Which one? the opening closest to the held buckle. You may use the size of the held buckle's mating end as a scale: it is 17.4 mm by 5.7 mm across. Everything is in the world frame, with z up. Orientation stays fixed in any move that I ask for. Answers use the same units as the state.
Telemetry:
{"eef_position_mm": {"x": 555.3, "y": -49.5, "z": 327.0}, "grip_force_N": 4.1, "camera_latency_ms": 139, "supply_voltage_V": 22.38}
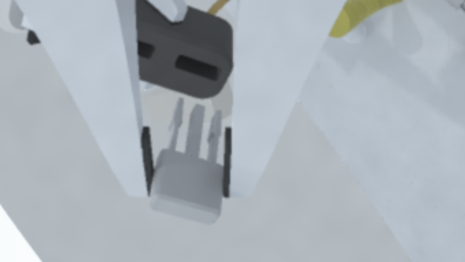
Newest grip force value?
4.1 N
